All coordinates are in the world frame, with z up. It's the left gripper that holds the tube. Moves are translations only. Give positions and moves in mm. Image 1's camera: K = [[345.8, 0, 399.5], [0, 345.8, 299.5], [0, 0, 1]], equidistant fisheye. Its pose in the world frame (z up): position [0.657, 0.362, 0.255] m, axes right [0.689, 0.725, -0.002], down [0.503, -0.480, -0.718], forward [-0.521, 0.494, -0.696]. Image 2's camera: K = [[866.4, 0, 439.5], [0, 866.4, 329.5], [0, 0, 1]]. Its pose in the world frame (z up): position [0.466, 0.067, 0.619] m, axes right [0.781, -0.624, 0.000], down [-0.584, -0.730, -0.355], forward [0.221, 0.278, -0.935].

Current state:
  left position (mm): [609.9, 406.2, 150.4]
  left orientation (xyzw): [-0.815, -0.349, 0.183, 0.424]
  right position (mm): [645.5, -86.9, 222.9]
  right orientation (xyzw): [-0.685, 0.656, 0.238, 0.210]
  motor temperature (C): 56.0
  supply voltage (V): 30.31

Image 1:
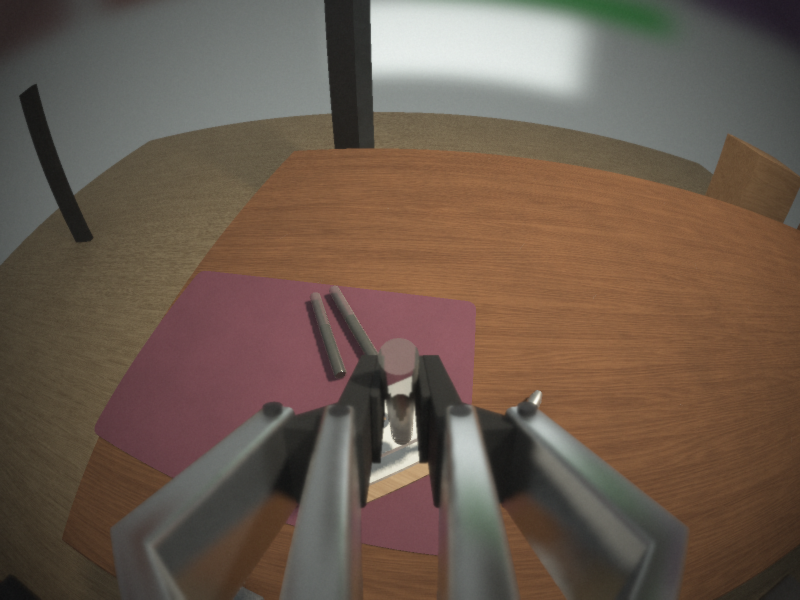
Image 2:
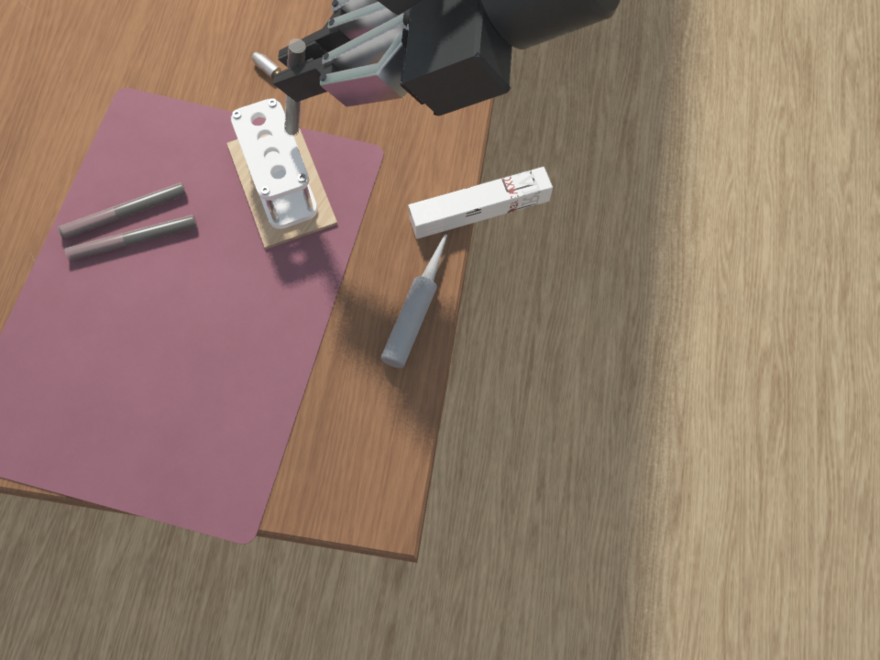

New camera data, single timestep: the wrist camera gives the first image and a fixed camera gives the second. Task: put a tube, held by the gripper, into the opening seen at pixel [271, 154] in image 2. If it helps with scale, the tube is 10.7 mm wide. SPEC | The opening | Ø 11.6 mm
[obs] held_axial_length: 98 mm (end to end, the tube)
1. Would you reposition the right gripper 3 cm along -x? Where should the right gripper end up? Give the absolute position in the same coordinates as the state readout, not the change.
[615.5, -86.9, 222.9]
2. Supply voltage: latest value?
30.31 V
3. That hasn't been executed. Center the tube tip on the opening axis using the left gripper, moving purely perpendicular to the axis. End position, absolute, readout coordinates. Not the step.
[590.1, 406.8, 150.4]
